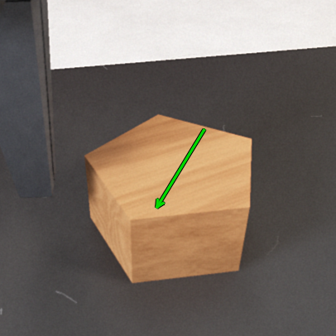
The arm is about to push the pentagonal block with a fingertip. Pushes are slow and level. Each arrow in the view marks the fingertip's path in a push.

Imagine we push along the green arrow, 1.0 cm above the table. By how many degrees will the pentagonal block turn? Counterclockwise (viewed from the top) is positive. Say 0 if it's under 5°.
30
